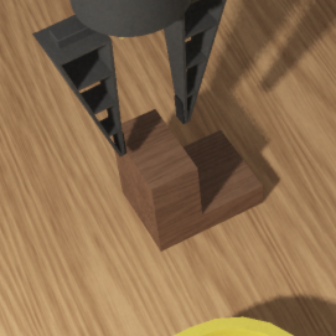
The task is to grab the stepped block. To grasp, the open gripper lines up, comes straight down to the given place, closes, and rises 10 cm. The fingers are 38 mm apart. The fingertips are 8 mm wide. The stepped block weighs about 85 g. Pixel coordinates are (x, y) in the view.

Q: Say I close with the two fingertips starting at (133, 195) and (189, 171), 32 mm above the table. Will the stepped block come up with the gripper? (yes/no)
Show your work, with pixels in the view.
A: Way in: clear.
The fingers overlap it by 31 mm from their tips.
Width at the pads: 29 mm
Once gripped, the pads press on it head-on.
Weight: about 85 g
Center of mass: (173, 180), 11 mm horizontally from the middle of where it's gripped
The pads can hold that.
Answer: yes
